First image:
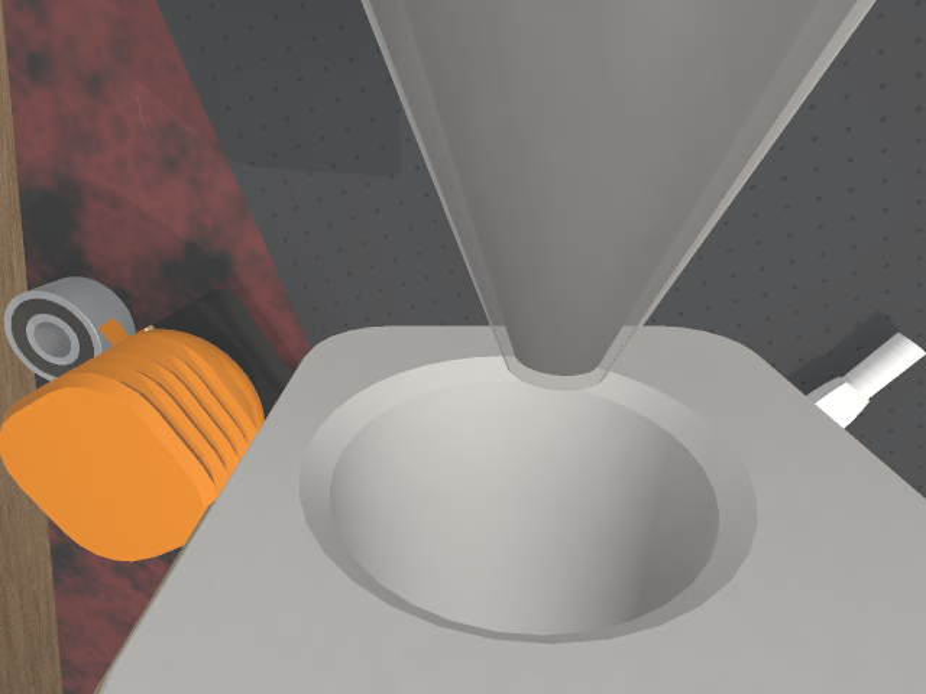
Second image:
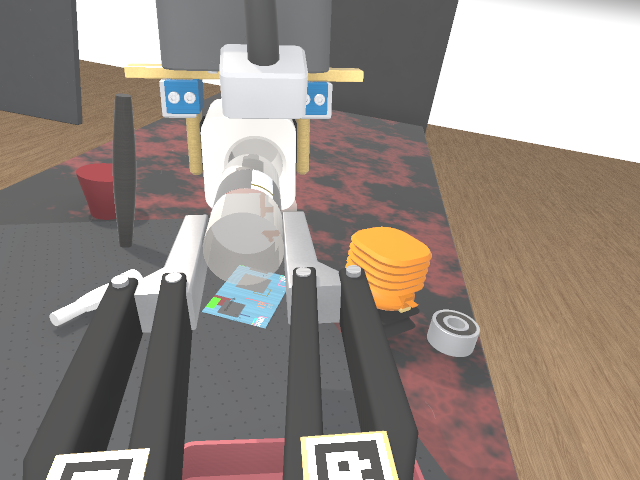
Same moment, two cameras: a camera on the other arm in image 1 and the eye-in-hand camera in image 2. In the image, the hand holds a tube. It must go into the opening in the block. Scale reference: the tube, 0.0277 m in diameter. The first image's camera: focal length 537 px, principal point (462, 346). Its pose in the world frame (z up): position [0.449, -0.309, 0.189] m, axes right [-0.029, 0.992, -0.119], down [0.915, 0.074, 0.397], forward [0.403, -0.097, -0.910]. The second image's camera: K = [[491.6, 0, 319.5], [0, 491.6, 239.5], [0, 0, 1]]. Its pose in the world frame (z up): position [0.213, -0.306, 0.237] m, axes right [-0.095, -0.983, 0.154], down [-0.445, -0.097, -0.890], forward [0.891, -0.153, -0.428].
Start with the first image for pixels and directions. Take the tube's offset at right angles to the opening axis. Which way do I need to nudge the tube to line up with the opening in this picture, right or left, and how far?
Left, 2.2 mm
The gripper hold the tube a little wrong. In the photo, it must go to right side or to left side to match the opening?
Left side
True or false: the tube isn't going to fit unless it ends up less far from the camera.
False
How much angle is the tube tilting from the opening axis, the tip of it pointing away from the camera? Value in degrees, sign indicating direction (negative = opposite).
1
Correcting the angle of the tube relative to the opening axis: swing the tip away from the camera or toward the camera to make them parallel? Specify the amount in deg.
toward, 1°
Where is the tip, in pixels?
(555, 365)
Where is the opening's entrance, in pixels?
(519, 448)
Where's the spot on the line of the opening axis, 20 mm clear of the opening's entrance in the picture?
(533, 190)
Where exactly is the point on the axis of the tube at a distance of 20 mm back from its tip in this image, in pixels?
(593, 34)
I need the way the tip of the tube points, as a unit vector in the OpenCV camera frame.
[-0.03, 0.90, 0.43]
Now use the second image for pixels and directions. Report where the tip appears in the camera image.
(251, 167)
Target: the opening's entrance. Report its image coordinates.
(255, 166)
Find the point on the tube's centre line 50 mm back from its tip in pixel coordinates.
(248, 199)
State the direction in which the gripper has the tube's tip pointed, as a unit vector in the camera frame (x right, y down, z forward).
[-0.10, -0.42, 0.90]
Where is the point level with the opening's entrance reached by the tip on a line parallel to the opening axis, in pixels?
(251, 162)
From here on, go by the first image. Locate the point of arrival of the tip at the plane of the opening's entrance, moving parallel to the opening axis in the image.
(547, 464)
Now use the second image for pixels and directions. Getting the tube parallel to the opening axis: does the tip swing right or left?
left
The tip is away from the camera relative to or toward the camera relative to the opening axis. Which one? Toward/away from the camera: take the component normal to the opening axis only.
toward
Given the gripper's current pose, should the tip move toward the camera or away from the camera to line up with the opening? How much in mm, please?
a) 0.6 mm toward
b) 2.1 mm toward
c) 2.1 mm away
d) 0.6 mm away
c
